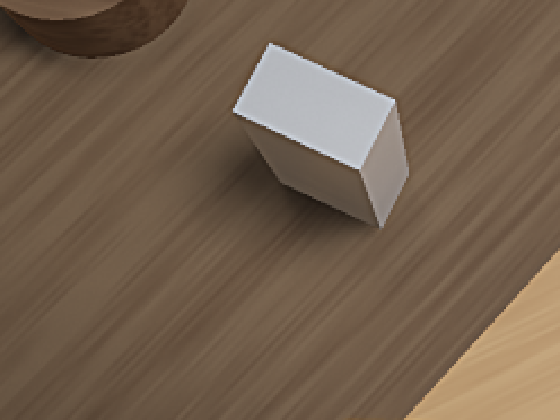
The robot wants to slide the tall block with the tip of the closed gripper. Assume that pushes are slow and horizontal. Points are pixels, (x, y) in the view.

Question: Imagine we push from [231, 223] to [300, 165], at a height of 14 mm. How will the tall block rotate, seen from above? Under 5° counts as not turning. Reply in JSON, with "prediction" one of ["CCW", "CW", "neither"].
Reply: {"prediction": "CW"}
